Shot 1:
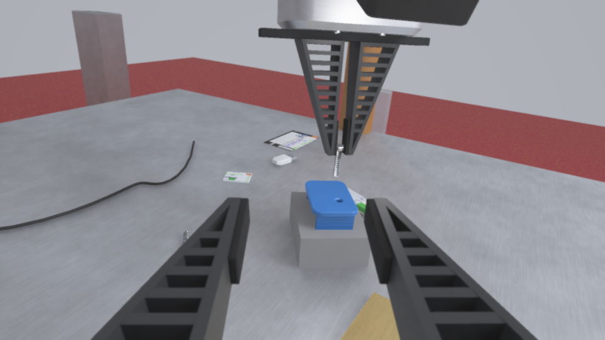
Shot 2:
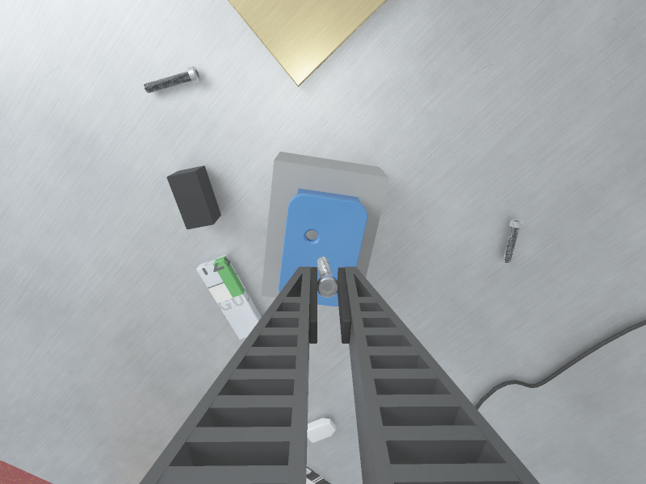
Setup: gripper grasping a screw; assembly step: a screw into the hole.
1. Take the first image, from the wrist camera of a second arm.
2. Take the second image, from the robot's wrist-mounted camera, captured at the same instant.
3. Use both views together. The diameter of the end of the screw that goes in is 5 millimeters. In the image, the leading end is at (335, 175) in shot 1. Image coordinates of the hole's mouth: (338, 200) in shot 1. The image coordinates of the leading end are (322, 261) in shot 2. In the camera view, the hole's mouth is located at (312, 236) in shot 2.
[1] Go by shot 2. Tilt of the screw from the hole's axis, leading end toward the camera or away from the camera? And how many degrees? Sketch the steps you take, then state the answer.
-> If it were straight, the screw would be seen about 27° from end-on
It's seen about 19° from end-on
Its tail end leans 27 - 19 = 8° toward the camera, so its leading end points away from the camera
Answer: Away, 8 deg

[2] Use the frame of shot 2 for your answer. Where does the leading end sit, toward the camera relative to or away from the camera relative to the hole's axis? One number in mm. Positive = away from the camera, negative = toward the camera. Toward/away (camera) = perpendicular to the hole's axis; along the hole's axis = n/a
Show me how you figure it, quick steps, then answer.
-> Shot 2: leading end at (322, 261), hole at (312, 236)
Shot 1: leading end at (335, 175), hole at (338, 200)
Let g be the gap along the axis, d the offset away from shot 2's camera, and s the offset to the right in shot 2
s ≈ 5.0 mm
In shot 2 it looks 10.9 mm out along the axis: 0.38 g + 0.92 d - 0.04 s = 10.9
In shot 1 it looks 20.8 mm out along the axis: 0.88 g + 0.43 d - 0.19 s = 20.8
Solving: g = 23.6 mm, d = 2.3 mm
Answer: 2.3
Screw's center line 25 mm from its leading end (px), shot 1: (338, 150)
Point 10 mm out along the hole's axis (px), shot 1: (340, 190)
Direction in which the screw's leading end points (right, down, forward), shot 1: [-0.06, 0.84, 0.54]
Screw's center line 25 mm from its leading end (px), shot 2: (327, 283)
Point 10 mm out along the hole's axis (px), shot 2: (311, 244)
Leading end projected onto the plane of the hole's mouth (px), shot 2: (321, 240)
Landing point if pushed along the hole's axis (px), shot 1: (332, 199)
